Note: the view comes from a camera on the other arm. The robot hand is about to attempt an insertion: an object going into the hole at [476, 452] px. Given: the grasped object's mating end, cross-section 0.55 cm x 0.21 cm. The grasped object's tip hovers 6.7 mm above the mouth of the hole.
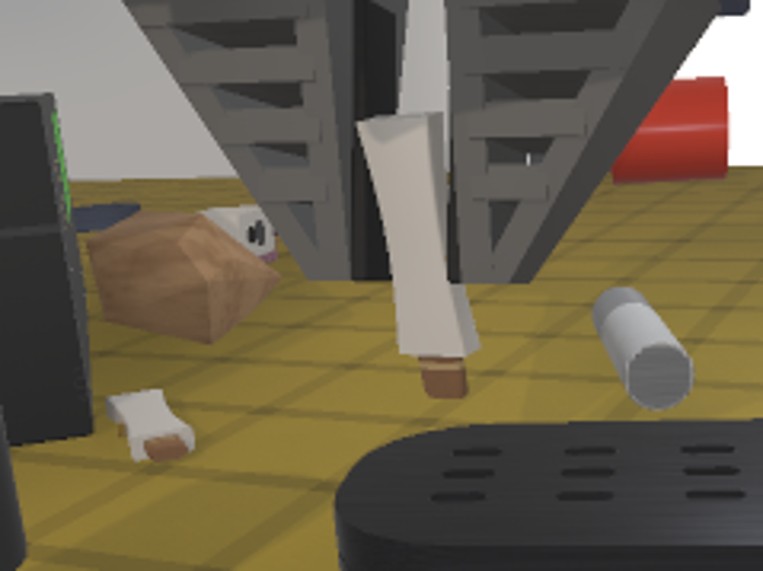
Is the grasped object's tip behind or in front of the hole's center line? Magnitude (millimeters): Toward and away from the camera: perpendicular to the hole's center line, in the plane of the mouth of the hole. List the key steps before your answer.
Bottom at (447, 395), hole at (476, 452)
Gap along the axis ≈ 6.7 mm
Pushed straight in, it lands at (451, 453)
Its miss has a component of 0.4 px away from the viewer
Scale that way ≈ 2.92 px/mm
Offset = 0.4 / 2.92 = 0.1 mm
Answer: behind, 0.1 mm
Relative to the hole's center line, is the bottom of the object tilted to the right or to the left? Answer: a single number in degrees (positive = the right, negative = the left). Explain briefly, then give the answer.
Bottom at (447, 395)
20 mm back along its center line: (415, 214)
If it were straight, that would be at (434, 210)
The difference has a component of 18.6 px to the left
At about 9.67 px/mm, that's 18.6 / 9.67 = 1.9 mm
Its upper end leans asin(1.9 / 20) = 5° that way, so its bottom points to the right
Answer: +5
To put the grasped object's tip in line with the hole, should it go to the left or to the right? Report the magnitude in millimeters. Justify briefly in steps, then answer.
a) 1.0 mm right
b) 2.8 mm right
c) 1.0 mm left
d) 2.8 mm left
Bottom at (447, 395), hole at (476, 452)
Gap along the axis ≈ 6.7 mm
Pushed straight in, it lands at (451, 453)
Its miss has a component of 25.0 px to the left
Scale that way ≈ 9.04 px/mm
Offset = 25.0 / 9.04 = 2.8 mm
Answer: b
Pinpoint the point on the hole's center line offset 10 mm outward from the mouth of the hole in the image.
(470, 365)
